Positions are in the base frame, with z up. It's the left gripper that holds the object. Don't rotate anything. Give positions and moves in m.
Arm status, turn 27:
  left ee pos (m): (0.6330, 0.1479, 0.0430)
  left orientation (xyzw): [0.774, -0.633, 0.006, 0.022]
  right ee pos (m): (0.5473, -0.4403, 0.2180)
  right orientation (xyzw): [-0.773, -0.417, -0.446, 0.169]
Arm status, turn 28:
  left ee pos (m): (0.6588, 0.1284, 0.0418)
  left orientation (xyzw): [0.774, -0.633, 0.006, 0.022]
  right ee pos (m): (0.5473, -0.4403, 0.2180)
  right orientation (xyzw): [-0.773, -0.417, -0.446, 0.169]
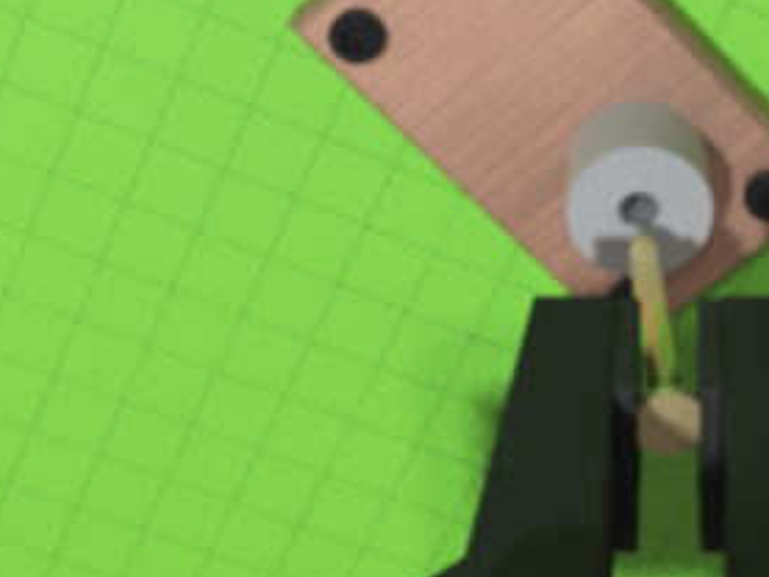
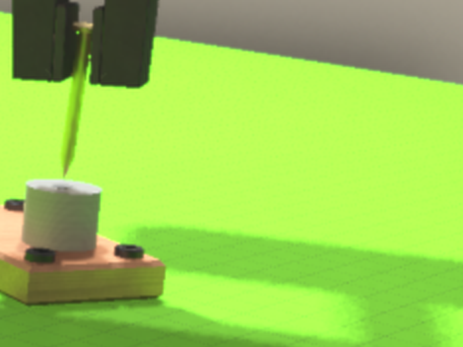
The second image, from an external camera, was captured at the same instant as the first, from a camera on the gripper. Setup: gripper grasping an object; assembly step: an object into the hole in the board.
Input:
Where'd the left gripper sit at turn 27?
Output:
(0.6330, 0.1479, 0.0430)
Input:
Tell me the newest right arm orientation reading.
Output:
[-0.773, -0.417, -0.446, 0.169]
